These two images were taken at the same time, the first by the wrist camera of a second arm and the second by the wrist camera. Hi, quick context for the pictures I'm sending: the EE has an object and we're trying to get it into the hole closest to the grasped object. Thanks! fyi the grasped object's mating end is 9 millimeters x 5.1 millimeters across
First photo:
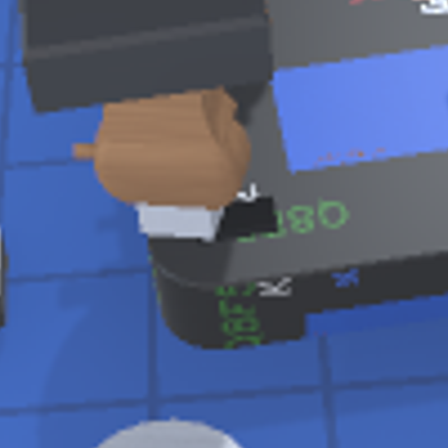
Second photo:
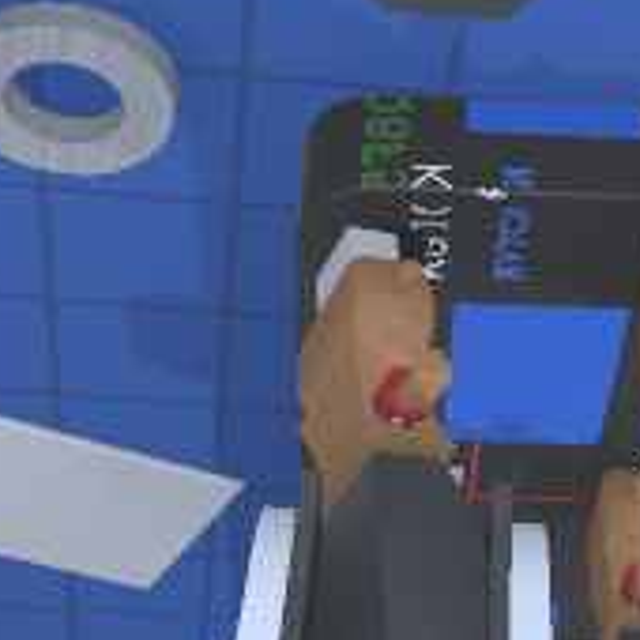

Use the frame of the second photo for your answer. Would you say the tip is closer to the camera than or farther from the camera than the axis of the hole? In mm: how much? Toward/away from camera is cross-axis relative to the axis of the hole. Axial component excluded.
6.6 mm closer
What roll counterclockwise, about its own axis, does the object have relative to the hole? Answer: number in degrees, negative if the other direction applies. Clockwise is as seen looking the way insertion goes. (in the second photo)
-20
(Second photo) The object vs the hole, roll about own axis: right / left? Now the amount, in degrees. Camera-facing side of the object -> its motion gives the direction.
20 deg right
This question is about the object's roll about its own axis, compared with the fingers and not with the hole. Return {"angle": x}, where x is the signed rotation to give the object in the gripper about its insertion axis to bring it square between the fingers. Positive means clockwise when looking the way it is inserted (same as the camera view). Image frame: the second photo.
{"angle": -20}
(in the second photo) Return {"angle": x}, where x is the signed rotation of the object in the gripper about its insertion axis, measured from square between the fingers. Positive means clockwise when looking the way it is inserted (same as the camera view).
{"angle": 20}
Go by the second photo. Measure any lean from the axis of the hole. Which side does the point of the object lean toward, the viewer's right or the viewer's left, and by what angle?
The viewer's left, 7°
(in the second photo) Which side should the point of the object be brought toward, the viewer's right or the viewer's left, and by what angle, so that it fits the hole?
The viewer's right, 7°
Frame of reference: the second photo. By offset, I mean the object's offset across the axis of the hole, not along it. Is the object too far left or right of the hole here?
left
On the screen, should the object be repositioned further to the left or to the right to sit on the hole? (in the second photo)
It should be repositioned further to the right.
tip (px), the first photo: (183, 223)
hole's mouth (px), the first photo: (236, 219)
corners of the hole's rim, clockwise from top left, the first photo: (192, 207), (273, 195), (280, 232), (198, 244)
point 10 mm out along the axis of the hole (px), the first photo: (229, 164)
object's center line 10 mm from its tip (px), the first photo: (172, 159)
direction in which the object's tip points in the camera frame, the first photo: [0.13, 0.77, 0.62]
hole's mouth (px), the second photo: (394, 257)
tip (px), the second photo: (355, 256)
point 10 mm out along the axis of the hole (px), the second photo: (391, 338)
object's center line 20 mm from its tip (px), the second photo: (373, 435)
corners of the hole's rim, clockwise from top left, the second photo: (365, 225), (426, 228), (422, 287), (363, 285)
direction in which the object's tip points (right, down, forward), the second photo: [-0.14, -0.68, 0.72]
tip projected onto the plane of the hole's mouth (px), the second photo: (357, 216)
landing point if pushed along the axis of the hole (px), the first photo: (187, 250)
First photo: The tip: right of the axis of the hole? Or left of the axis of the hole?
left
